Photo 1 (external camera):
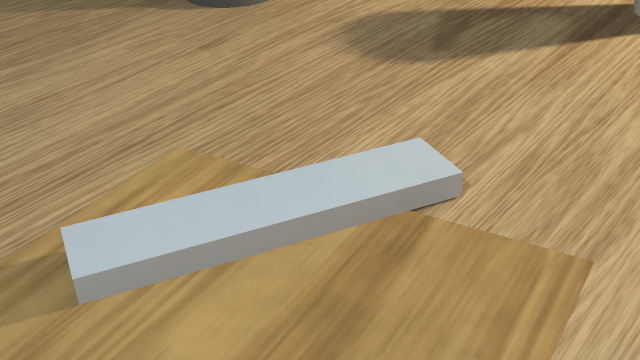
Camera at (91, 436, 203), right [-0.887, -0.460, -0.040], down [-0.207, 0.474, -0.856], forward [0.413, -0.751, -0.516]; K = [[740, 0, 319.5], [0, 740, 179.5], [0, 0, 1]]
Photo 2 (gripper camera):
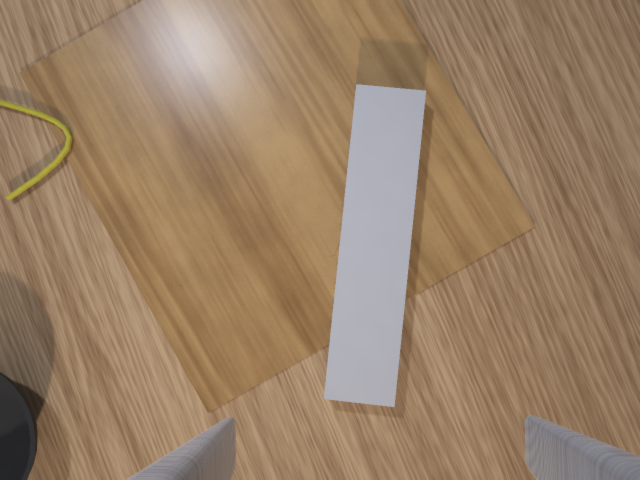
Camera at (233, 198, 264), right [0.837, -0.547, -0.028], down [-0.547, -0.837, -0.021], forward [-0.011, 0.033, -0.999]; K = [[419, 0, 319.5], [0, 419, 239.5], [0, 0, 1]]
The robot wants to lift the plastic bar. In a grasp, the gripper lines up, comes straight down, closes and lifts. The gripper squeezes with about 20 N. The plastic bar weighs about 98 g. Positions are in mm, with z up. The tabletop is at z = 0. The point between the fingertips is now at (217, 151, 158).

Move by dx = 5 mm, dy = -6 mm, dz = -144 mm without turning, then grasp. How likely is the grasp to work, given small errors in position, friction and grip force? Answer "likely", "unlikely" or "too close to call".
too close to call
